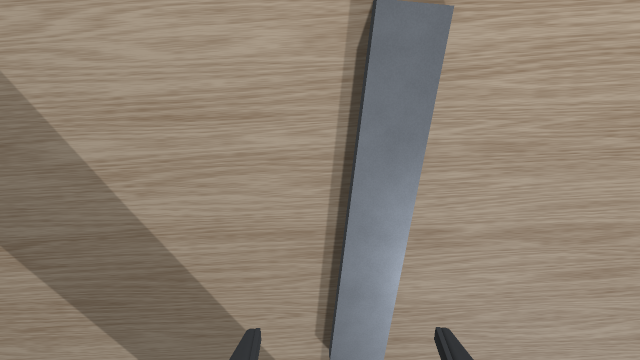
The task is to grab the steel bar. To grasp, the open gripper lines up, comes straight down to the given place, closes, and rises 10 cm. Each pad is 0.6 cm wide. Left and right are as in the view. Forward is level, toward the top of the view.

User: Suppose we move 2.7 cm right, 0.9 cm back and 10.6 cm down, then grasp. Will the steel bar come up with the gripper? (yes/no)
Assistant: yes

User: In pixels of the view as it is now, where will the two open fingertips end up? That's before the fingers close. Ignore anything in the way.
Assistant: [328, 215] and [431, 215]

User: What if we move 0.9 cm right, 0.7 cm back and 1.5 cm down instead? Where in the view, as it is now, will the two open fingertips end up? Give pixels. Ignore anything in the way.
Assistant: [289, 319] and [444, 318]

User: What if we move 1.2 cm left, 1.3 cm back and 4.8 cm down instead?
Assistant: [251, 280] and [381, 279]

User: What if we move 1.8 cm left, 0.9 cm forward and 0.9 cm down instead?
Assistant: [215, 296] and [383, 296]

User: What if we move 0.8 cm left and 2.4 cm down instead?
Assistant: [249, 290] and [400, 289]

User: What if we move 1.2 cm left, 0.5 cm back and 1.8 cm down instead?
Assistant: [238, 309] and [392, 308]

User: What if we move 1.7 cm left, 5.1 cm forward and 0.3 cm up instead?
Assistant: [194, 211] and [399, 210]
